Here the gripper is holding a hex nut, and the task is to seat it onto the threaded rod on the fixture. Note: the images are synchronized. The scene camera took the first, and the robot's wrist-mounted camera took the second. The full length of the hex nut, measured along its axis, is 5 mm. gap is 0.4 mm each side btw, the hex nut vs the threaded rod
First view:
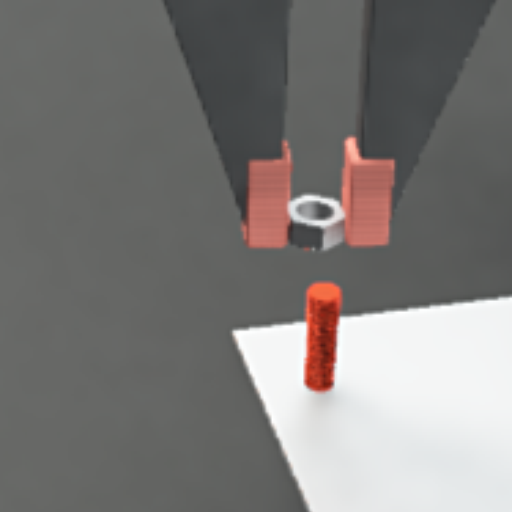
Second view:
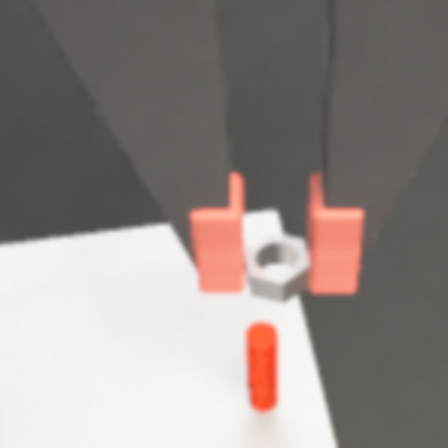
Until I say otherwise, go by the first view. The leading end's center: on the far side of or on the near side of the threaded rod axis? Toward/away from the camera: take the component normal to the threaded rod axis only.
Near side
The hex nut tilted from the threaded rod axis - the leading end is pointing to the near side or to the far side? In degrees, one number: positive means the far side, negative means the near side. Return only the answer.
-0.2
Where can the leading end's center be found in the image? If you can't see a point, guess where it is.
(312, 236)
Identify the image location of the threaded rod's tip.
(324, 291)
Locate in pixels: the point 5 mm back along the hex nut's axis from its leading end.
(315, 211)
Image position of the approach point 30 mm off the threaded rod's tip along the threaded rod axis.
(334, 142)
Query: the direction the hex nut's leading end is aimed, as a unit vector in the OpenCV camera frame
[-0.09, 0.89, 0.45]
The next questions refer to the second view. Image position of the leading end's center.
(277, 280)
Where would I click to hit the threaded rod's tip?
(261, 333)
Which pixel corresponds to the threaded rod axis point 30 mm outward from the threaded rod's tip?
(256, 198)
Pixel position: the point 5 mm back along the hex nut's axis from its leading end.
(276, 257)
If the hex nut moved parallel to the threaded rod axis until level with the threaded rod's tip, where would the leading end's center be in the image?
(278, 328)
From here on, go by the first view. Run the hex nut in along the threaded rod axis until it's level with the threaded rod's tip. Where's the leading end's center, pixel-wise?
(309, 294)
